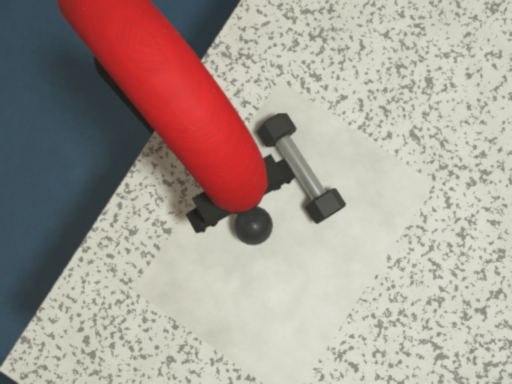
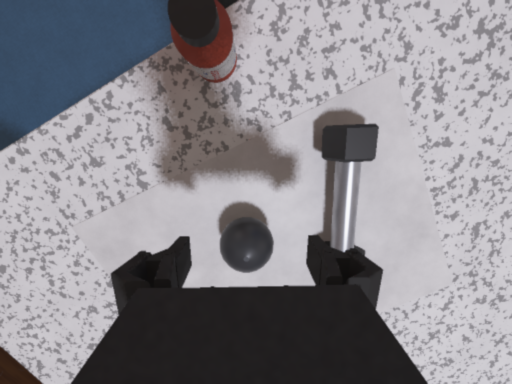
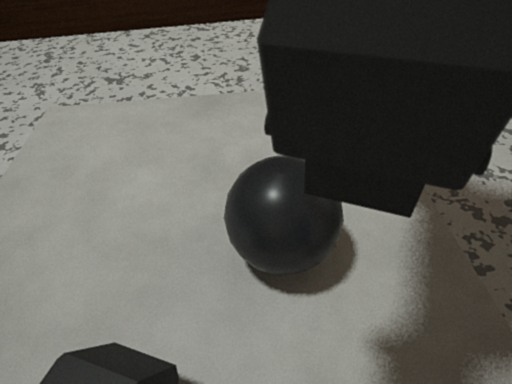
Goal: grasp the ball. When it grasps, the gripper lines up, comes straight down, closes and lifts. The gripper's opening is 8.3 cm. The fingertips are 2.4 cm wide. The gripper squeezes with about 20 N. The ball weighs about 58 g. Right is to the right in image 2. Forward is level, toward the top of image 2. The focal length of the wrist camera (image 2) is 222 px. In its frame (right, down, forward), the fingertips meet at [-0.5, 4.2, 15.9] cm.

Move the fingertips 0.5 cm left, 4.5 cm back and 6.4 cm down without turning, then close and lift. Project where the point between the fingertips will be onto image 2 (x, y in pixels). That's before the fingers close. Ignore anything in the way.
[244, 256]

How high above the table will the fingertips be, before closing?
3.4 cm

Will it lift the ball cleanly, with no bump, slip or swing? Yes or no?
Yes

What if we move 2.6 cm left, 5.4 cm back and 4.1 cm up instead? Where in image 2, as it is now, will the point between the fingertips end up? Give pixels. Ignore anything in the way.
[206, 366]

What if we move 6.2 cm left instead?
[161, 251]

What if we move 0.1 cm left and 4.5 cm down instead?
[248, 224]

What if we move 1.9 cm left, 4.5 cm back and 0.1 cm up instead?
[225, 303]

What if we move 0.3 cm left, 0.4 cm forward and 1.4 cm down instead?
[245, 236]

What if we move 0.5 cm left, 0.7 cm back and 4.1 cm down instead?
[244, 234]

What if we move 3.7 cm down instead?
[249, 228]
